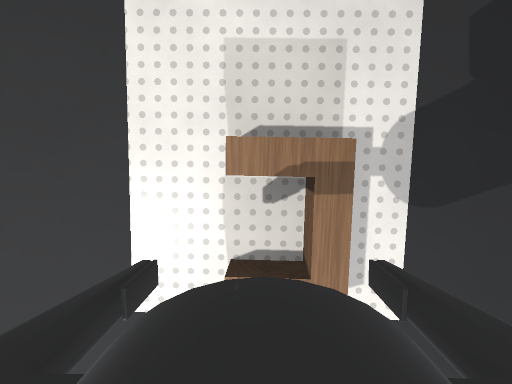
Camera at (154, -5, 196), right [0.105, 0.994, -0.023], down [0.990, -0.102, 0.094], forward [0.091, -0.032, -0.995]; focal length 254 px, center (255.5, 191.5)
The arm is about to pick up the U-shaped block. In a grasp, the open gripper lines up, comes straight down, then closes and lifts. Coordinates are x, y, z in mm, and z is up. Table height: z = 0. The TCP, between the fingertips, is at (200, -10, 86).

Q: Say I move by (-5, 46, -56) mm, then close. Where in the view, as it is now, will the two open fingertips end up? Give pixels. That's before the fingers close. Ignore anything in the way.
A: (259, 223) and (402, 222)

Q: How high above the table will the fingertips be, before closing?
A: 30 mm

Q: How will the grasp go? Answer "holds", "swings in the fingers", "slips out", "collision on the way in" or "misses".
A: holds
